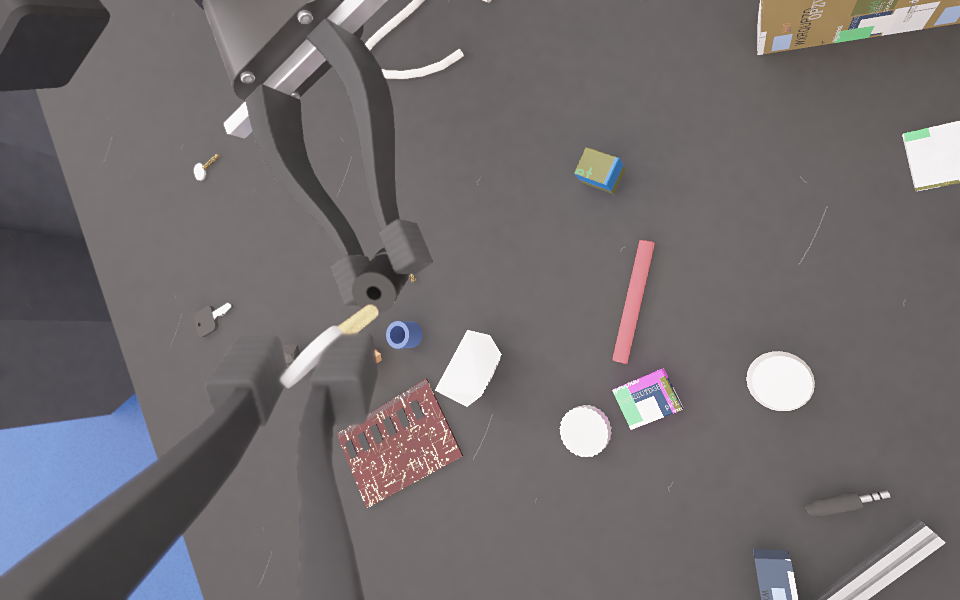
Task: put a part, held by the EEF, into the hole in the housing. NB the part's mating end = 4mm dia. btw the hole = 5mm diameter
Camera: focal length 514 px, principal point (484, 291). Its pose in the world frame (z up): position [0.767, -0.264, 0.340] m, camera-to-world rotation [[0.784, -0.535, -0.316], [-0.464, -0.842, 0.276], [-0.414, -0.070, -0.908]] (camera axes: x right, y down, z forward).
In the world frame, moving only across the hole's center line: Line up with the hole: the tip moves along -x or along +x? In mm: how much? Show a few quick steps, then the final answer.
Move right ≈ -7.8 mm, along [0.79, -0.51, -0.34]
Move toward the bottom of the picture ≈ 7.2 mm, along [-0.62, -0.65, -0.44]
x: -7.8 × 0.79 + 7.2 × -0.62 = -10.6 mm
=> 10.6 mm -x
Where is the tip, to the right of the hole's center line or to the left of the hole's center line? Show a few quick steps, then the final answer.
Tip at (371, 311), hole at (373, 293)
Gap along the axis ≈ 27.0 mm
Pushed straight in, it lands at (396, 273)
Its miss has a component of 24.0 px right
Scale that way ≈ 3.09 px/mm
Offset = 24.0 / 3.09 = 7.8 mm
=> Right
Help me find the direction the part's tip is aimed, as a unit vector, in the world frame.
[0.07, 0.39, -0.92]
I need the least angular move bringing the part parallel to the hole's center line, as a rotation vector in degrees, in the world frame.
[11, 3, 2]
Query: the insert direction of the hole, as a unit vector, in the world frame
[0.00, 0.56, -0.83]
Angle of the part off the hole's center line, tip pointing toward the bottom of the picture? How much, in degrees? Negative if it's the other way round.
+6
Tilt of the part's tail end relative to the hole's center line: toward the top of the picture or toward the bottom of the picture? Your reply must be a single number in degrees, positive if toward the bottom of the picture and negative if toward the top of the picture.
-6
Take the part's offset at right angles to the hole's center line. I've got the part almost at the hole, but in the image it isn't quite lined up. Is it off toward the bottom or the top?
top
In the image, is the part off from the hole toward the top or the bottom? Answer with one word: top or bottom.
top
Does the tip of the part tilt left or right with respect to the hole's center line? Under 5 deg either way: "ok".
Right
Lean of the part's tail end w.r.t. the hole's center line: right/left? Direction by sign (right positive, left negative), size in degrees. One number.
-9
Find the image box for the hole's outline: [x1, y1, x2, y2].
[366, 286, 381, 300]
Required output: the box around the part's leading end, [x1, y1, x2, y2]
[365, 304, 378, 318]
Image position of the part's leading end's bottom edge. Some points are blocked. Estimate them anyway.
(371, 318)
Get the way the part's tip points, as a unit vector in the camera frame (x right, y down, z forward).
[0.25, -0.30, 0.92]
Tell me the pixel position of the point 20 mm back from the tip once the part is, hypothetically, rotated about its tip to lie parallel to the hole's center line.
(347, 350)
